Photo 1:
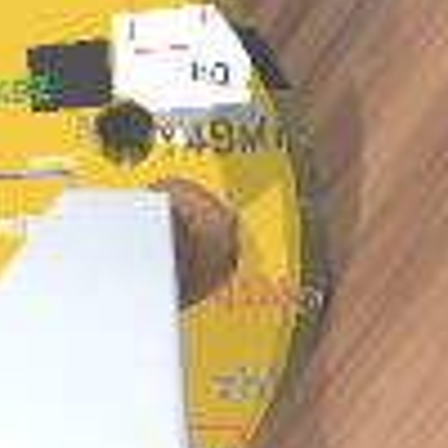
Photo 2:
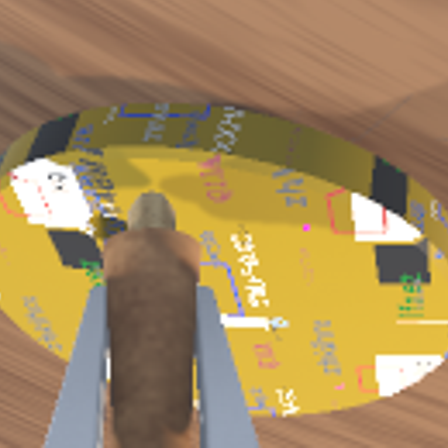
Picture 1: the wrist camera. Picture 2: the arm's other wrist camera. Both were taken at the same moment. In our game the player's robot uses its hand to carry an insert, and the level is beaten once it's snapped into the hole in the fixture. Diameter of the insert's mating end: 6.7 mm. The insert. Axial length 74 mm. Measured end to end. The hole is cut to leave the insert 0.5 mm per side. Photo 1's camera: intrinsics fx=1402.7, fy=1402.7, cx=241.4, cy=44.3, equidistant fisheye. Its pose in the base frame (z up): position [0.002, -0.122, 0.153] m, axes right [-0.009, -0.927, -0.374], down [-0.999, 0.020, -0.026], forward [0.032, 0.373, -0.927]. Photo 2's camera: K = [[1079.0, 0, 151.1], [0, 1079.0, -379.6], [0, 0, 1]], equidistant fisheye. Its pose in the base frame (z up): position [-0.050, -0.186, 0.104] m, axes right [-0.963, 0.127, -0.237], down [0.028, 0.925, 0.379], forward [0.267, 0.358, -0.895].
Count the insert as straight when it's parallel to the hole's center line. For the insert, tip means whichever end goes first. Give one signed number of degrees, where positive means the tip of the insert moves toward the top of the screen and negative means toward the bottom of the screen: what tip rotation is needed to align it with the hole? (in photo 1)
-11

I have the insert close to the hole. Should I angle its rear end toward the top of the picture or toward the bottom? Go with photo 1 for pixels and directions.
Top

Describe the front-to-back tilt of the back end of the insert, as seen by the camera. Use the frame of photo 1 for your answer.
Leaning away from the camera

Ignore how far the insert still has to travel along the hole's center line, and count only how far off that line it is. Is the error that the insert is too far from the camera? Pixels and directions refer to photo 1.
No

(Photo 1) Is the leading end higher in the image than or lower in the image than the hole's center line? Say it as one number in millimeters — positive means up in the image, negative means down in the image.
-10.7

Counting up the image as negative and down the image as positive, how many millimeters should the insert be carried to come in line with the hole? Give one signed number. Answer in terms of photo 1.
-10.7 mm
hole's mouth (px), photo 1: (124, 131)
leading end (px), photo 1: (223, 215)
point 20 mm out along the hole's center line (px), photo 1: (36, 137)
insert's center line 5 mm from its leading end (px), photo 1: (200, 229)
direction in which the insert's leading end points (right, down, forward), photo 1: [0.48, -0.20, 0.85]
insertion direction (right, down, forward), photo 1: [0.37, 0.03, 0.93]
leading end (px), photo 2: (151, 199)
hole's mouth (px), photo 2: (110, 230)
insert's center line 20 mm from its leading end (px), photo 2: (151, 323)
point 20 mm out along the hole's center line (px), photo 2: (72, 335)
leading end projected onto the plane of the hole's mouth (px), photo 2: (156, 185)
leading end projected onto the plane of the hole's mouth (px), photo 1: (232, 213)

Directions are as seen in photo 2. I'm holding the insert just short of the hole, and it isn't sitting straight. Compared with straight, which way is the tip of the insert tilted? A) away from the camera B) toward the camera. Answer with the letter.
B

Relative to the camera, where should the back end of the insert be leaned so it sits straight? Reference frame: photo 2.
Toward the camera
